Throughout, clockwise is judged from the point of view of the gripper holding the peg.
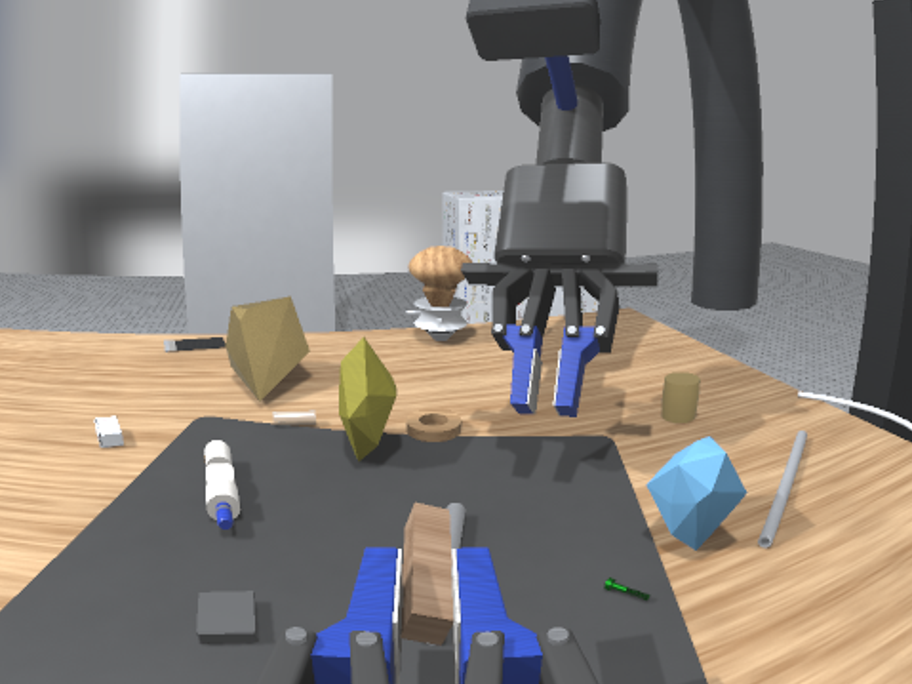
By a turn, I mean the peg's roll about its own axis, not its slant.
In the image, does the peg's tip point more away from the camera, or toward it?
Away

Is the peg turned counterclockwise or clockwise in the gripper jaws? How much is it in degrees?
Clockwise, 16.7°
